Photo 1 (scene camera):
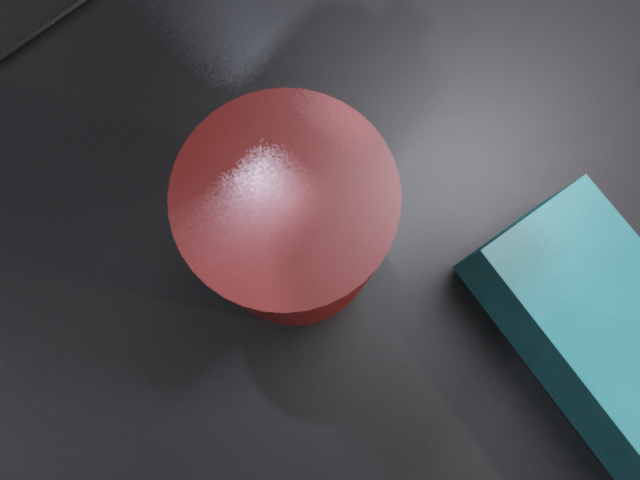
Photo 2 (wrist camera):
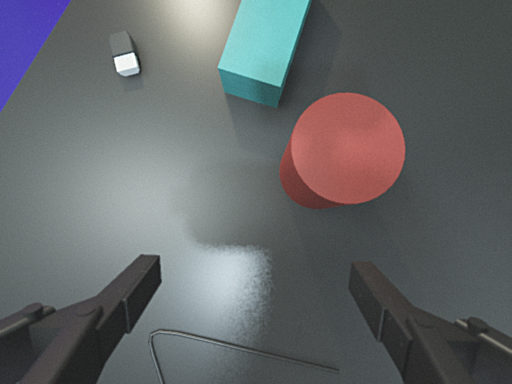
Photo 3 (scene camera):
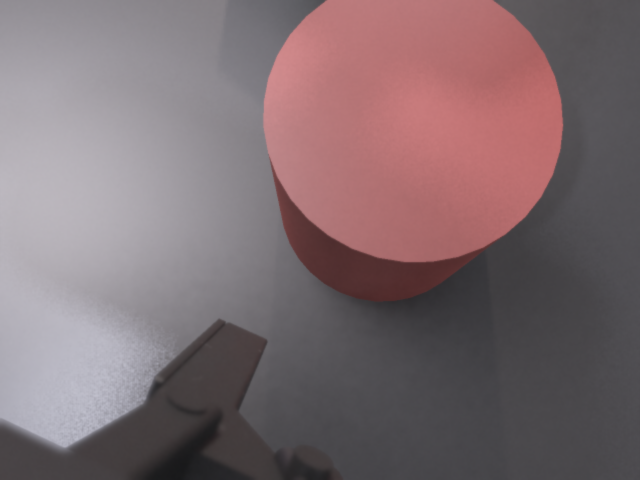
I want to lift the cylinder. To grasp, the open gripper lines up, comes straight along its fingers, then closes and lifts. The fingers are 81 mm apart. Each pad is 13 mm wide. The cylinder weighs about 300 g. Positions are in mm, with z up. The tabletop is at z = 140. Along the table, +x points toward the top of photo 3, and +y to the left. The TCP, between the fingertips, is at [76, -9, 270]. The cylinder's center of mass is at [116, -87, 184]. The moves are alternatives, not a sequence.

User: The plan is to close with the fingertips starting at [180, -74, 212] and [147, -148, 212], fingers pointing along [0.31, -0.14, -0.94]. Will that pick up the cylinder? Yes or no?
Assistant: No

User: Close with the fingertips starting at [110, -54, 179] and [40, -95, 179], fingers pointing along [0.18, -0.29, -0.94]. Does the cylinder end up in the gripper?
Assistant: No

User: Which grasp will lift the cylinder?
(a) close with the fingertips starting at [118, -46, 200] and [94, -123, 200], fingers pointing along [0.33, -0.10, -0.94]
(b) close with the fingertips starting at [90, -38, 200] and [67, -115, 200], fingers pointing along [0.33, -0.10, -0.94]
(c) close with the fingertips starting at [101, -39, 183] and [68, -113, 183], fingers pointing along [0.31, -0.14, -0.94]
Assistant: (a)

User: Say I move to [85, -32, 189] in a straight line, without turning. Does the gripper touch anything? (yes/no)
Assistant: no

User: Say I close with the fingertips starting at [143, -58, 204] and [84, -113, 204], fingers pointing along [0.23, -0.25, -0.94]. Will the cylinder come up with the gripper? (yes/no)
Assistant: yes

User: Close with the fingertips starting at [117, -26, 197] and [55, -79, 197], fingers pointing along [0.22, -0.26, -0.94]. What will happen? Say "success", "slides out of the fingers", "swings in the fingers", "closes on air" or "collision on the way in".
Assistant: closes on air
